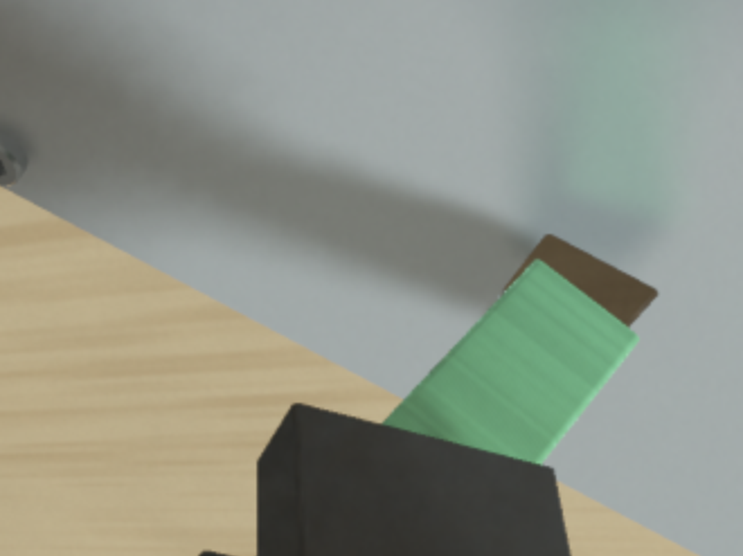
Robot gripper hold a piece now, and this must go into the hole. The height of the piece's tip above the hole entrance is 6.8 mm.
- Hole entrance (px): x=576, y=295
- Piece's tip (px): x=558, y=337
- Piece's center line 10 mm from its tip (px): x=510, y=392
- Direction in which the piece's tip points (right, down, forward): [0.56, -0.41, 0.72]
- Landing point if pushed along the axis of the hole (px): x=576, y=283
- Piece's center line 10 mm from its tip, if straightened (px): x=530, y=420
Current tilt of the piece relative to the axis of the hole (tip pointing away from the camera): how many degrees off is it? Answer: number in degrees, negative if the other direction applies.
13
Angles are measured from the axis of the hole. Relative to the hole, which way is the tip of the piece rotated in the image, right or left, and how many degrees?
Right, 14 degrees
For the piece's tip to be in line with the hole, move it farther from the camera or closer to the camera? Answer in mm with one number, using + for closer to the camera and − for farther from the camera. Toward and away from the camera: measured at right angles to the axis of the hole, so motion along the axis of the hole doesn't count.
-2
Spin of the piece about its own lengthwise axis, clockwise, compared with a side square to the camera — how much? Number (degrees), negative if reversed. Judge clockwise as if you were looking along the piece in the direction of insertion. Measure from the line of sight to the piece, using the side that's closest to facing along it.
-3
